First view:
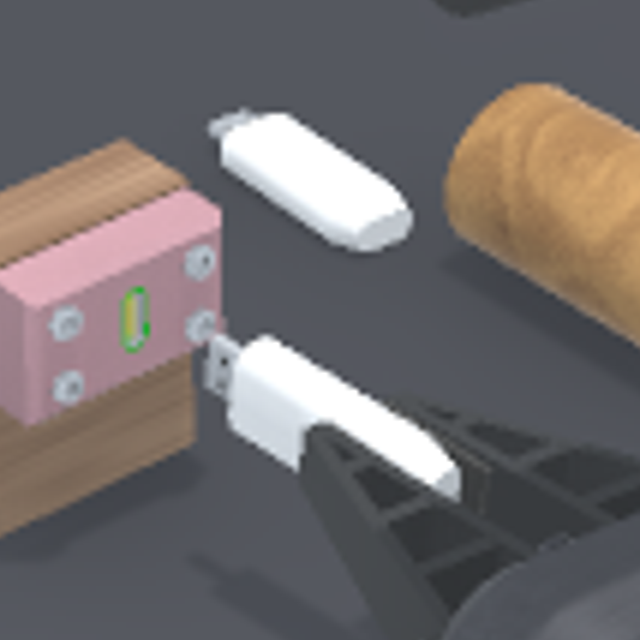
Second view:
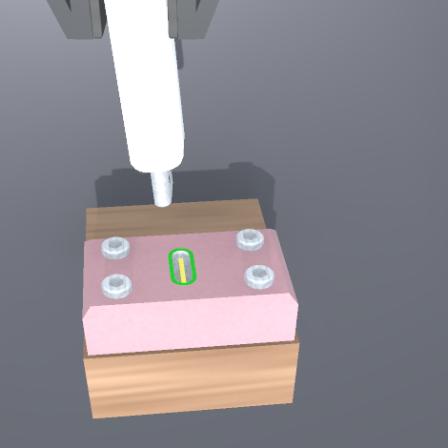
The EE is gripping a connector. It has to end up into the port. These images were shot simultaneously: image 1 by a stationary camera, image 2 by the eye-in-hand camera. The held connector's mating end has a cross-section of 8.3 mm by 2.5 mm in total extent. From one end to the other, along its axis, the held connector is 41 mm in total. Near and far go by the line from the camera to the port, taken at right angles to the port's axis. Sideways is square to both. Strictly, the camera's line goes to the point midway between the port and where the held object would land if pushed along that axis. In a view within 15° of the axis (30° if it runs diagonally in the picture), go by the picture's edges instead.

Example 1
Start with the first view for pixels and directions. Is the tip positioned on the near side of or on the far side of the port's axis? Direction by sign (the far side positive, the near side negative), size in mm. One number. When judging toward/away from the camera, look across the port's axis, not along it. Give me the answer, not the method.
2.1

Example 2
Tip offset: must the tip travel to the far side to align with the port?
No

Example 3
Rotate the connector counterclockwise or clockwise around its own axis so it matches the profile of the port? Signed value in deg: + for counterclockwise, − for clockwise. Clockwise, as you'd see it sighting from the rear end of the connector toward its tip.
6.0

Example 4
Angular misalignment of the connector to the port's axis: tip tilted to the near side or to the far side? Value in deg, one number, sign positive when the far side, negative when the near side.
-4.9

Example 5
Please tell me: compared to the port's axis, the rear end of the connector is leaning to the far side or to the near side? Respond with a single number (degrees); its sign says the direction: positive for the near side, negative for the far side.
-4.9
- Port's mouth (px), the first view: [135, 319]
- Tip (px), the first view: [212, 359]
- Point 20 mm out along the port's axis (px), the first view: [231, 384]
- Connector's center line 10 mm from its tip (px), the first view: [266, 393]
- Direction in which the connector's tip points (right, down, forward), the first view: [-0.64, -0.45, 0.62]
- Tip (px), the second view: [164, 193]
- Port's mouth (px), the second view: [182, 266]
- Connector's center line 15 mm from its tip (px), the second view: [151, 97]
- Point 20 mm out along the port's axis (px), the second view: [179, 155]
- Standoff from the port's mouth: 13.4 mm
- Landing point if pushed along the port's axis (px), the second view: [167, 264]
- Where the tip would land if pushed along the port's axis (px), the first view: [149, 316]
